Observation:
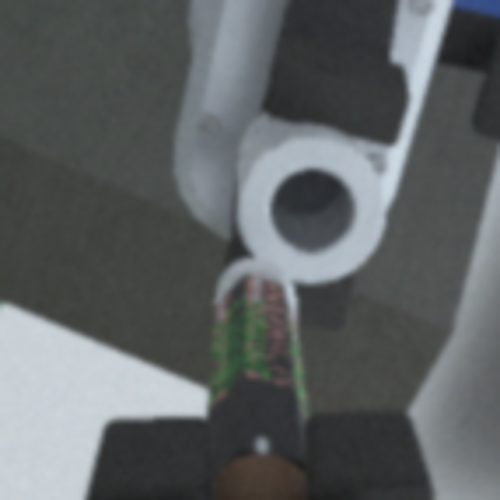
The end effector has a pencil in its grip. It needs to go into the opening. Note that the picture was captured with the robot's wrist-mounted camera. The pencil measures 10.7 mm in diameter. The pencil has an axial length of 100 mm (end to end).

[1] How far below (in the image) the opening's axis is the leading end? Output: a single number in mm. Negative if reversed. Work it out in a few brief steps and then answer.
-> Leading end at (255, 294), opening at (311, 210)
Gap along the axis ≈ 4.3 mm
Pushed straight in, it lands at (255, 287)
Its miss has a component of 75.9 px down in the image
Scale that way ≈ 6.96 px/mm
Offset = 75.9 / 6.96 = 10.9 mm
Final answer: 10.9

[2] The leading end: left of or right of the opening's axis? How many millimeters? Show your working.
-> Leading end at (255, 294), opening at (311, 210)
Gap along the axis ≈ 4.3 mm
Pushed straight in, it lands at (255, 287)
Its miss has a component of 57.4 px left
Scale that way ≈ 7.08 px/mm
Offset = 57.4 / 7.08 = 8.1 mm
Final answer: 8.1 mm left
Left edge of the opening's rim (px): (269, 210)
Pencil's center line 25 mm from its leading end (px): (256, 342)
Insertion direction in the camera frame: [-0.06, -0.28, 0.96]
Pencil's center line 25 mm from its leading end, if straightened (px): (256, 342)
